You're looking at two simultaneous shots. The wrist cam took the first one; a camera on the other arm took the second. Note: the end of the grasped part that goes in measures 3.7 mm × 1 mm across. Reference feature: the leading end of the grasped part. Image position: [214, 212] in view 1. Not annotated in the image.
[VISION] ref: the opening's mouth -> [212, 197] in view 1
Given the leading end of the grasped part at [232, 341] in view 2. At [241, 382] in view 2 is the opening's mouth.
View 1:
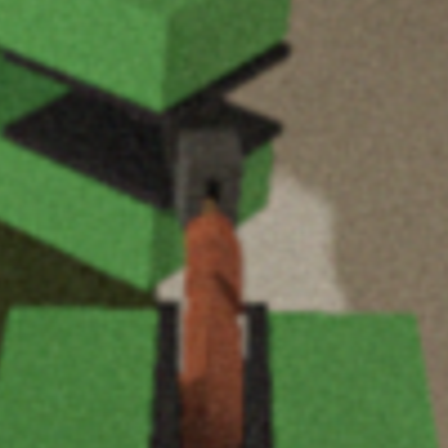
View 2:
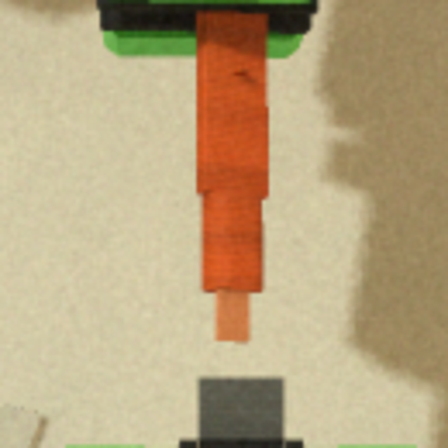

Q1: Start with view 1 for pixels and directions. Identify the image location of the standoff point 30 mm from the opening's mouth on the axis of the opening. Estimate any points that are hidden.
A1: [258, 378]
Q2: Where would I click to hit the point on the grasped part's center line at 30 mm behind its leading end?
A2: [213, 400]
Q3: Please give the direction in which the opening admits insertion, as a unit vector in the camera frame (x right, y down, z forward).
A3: [-0.12, -0.49, 0.86]
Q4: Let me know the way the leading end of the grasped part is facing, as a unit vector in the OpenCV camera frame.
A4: [0.02, -0.49, 0.87]
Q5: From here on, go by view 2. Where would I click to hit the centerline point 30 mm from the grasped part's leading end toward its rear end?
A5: [232, 64]
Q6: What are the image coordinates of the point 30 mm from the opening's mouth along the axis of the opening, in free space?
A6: [241, 114]
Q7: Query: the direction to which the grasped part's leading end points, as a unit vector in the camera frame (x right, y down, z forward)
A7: [0.00, 1.00, -0.09]
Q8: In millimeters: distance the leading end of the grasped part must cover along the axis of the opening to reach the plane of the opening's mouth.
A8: 4.3 mm
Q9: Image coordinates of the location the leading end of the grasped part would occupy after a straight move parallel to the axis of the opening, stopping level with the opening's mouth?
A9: [232, 382]
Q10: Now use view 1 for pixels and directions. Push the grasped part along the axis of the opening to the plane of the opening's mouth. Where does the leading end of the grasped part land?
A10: [209, 190]
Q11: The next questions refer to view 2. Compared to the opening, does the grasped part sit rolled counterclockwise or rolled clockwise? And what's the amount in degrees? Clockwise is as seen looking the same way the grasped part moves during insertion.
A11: Unclear from this view: somewhere between 2.0° counterclockwise and 32.0° counterclockwise. I'd look again from closer, or from another side.
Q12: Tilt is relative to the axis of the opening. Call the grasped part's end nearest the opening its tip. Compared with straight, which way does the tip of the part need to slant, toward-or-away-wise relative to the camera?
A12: Toward the camera
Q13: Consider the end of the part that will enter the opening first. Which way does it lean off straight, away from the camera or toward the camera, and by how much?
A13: Away from the camera, 8.0°
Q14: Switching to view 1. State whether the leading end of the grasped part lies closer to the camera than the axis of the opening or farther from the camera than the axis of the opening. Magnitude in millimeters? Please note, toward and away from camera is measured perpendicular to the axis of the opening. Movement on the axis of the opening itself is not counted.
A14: Closer, 1.0 mm
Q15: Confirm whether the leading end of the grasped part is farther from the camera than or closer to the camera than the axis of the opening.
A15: Closer
